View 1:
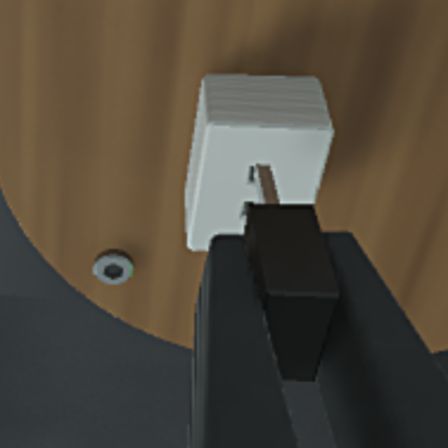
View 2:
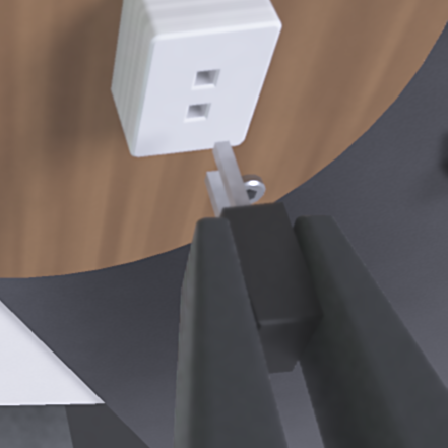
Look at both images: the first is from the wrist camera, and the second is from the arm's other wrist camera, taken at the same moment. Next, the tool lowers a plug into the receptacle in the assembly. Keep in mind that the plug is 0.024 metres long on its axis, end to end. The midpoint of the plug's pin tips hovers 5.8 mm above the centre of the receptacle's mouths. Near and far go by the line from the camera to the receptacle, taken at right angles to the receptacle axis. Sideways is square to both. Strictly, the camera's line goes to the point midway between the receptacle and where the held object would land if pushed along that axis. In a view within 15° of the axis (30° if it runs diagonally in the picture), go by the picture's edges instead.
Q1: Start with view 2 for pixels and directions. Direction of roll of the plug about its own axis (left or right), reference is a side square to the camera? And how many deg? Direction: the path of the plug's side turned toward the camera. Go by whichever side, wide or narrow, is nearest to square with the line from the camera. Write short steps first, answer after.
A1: Across its tip, its midline runs from (209, 161) to (223, 160)
Square to the camera, that would run from (209, 163) to (223, 158)
So it's rolled about 21° right
=> right, 21°
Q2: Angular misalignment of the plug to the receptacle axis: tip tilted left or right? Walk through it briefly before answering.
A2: Tip at (216, 161)
20 mm back along its center line: (265, 311)
If it were straight, that would be at (272, 309)
The difference has a component of 7.9 px left
At about 10.56 px/mm, that's 7.9 / 10.56 = 0.7 mm
Its rear end leans asin(0.7 / 20) = 2° that way, so its tip points right
=> right
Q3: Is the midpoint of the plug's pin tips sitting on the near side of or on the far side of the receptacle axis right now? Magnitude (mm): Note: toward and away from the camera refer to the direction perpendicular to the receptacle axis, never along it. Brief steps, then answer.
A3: View 2: tip at (216, 161), receptacle at (201, 96)
View 1: tip at (258, 189), receptacle at (256, 193)
Let g be the gap along the axis, d the offset away from view 2's camera, and s the offset to the right in view 2
s ≈ -1.0 mm
In view 2 it looks 7.4 mm out along the axis: 0.75 g + 0.66 d = 7.4
In view 1 it looks -0.4 mm out along the axis: 0.59 g - 0.8 d + 0.11 s = -0.4
Solving: g = 5.8 mm, d = 4.6 mm
=> far side, 4.6 mm
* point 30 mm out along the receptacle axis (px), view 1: (283, 377)
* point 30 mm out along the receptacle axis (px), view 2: (289, 322)
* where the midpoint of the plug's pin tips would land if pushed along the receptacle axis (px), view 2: (202, 124)
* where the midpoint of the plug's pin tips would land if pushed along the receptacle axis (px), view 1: (254, 160)
